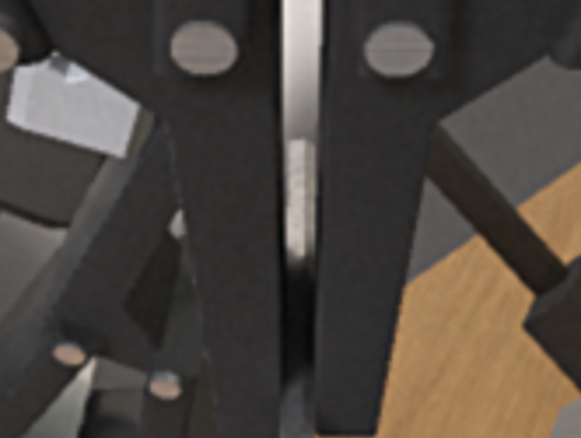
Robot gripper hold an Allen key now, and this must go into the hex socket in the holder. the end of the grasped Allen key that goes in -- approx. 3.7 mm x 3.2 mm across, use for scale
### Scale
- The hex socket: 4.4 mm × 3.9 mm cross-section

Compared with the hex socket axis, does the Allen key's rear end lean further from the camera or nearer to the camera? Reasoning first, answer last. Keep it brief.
If it were straight, the Allen key would be seen about 51° from end-on
It's seen about 47° from end-on
Its rear end leans 51 - 47 = 4° nearer to the camera, so its tip points further from the camera
Answer: nearer

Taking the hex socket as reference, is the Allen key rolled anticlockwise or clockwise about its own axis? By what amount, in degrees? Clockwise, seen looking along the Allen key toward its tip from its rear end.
Unclear from this view: probably between 24 degrees clockwise and 14 degrees anticlockwise. A closer look or another angle would help.

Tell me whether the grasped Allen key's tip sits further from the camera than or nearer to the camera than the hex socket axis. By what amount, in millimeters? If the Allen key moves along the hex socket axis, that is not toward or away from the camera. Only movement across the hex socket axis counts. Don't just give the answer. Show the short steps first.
Tip at (300, 148), hex socket at (68, 68)
Gap along the axis ≈ 0.9 mm
Pushed straight in, it lands at (301, 142)
Its miss has a component of 13.9 px further from the camera
Scale that way ≈ 5.53 px/mm
Offset = 13.9 / 5.53 = 2.5 mm
Answer: 2.5 mm further

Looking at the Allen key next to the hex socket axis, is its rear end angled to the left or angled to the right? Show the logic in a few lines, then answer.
Tip at (300, 148)
30 mm back along its center line: (298, 360)
If it were straight, that would be at (261, 367)
The difference has a component of 32.1 px to the right
At about 9.41 px/mm, that's 32.1 / 9.41 = 3.4 mm
Its rear end leans asin(3.4 / 30) = 7° that way, so its tip points to the left
Answer: right

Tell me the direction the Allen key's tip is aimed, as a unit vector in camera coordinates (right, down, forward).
[0.01, -0.82, 0.58]
